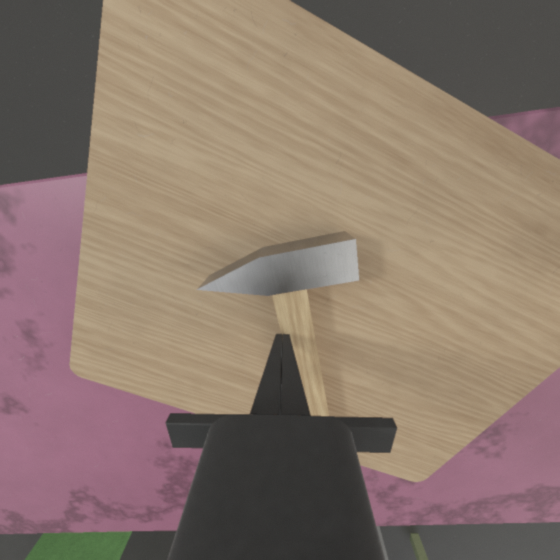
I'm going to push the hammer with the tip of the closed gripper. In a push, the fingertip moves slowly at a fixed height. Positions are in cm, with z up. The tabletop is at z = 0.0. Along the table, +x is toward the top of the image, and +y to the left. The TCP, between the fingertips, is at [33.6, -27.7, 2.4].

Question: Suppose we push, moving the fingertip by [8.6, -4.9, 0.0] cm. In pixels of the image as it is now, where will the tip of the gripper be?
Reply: [357, 230]

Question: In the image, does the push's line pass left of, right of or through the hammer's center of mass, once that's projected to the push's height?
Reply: Right of it

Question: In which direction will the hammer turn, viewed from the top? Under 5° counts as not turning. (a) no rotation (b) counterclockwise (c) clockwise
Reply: b

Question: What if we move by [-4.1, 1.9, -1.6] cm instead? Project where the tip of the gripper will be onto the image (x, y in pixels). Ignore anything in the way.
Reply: [262, 361]
